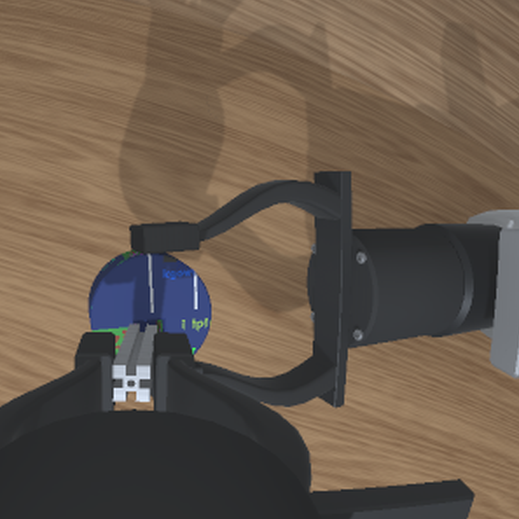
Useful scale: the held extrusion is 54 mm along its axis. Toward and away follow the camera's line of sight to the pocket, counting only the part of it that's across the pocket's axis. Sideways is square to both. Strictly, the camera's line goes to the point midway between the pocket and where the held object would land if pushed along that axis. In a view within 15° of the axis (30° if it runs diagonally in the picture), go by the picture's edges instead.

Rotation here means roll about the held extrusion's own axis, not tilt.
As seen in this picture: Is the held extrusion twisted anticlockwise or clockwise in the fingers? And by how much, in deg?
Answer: 0 deg

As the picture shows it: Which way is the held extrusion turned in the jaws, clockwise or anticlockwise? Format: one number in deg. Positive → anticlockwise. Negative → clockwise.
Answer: 0

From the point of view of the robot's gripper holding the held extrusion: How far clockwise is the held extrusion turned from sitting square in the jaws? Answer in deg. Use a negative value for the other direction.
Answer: 0
